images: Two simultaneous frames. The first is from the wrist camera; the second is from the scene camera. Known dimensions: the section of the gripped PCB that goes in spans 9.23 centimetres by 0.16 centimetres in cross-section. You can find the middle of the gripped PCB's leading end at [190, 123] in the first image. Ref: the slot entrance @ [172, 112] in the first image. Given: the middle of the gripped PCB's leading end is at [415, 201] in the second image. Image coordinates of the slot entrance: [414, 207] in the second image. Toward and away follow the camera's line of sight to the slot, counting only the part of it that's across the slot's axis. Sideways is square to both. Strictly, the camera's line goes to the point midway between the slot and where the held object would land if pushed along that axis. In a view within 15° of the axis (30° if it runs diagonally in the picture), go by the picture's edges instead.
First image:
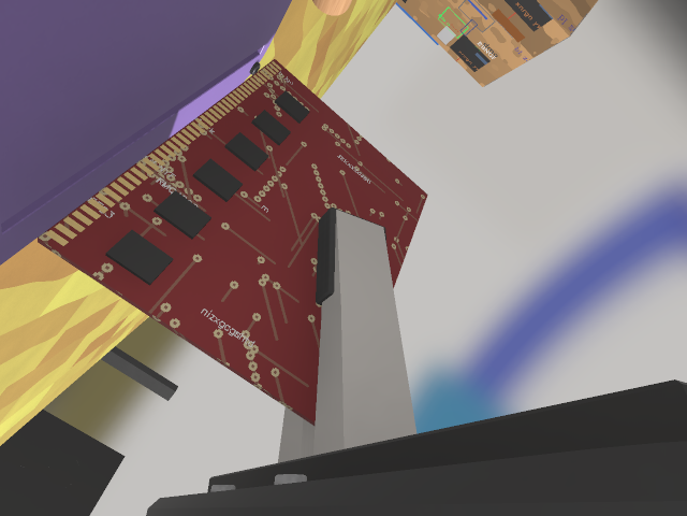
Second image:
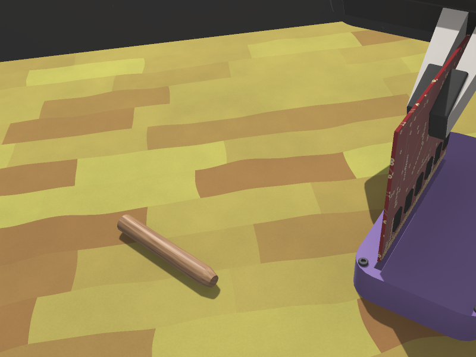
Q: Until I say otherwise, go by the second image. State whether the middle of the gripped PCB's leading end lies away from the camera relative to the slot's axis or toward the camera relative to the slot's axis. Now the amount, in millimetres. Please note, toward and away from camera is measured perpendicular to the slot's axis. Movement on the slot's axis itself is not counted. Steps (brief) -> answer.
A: The second image: leading end at [415, 201], slot at [414, 207]
The first image: leading end at [190, 123], slot at [172, 112]
Let g be the gap along the axis, d the offset away from the second image's camera, and s the offset to the right in the second image
s ≈ -0.2 mm
In the second image it looks 3.1 mm out along the axis: 0.75 g + 0.66 d = 3.1
In the first image it looks 4.7 mm out along the axis: 0.96 g - 0.15 d - 0.25 s = 4.7
Solving: g = 4.7 mm, d = -0.7 mm
Answer: 0.7 mm toward
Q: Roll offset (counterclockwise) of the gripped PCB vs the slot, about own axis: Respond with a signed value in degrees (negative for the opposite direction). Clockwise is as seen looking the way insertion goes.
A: 0
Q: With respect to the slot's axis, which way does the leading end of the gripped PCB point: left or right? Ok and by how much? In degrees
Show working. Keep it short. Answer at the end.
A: Leading end at [415, 201]
50 mm back along its center line: [430, 117]
If it were straight, that would be at [431, 117]
The difference has a component of 0.9 px left
At about 2.4 px/mm, that's 0.9 / 2.4 = 0.4 mm
Its back end leans asin(0.4 / 50) = 0° that way
Answer: 0°
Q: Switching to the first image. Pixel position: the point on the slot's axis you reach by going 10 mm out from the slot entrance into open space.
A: [205, 138]
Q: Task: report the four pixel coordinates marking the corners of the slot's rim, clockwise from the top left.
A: [5, 221], [263, 46], [259, 55], [6, 231]
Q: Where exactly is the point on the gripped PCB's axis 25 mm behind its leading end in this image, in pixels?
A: [269, 186]
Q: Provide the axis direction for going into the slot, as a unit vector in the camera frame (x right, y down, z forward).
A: [-0.77, -0.60, -0.21]
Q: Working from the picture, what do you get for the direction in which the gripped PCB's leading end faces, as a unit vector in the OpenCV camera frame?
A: [-0.77, -0.61, -0.21]
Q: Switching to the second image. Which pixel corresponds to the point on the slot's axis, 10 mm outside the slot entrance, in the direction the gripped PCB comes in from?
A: [417, 192]
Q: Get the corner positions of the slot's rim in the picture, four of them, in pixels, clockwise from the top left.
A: [439, 158], [446, 160], [381, 269], [374, 266]
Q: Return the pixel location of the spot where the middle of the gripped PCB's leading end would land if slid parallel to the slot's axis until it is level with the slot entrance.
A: [413, 208]
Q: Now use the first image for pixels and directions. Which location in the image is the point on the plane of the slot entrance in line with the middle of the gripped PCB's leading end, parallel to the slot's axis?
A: [174, 110]
